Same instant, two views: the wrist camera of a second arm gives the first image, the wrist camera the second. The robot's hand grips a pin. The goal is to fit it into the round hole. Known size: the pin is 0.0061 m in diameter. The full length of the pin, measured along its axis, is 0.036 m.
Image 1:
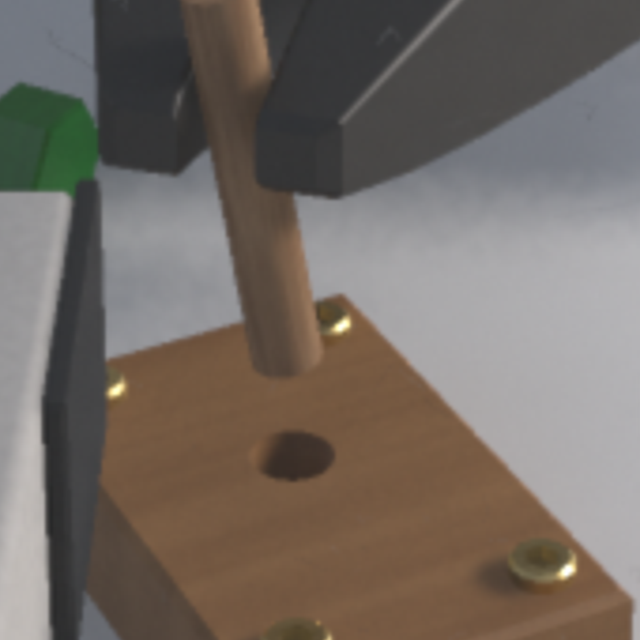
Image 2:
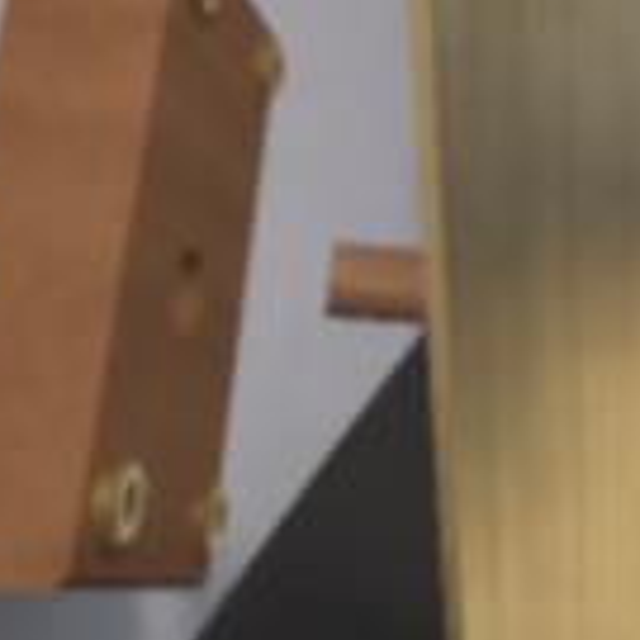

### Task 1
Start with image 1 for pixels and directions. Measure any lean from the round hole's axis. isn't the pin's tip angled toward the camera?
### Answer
no
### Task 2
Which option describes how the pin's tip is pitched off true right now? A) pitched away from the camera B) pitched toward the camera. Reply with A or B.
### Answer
A
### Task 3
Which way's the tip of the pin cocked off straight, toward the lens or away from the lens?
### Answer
Away
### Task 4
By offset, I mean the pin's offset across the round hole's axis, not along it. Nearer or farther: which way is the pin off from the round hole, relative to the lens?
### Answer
Nearer
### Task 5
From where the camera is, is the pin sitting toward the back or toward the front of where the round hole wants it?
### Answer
front
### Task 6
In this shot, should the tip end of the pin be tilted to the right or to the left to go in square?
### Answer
It should be tilted to the left.
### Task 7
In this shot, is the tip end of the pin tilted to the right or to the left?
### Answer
It's tilted to the right.
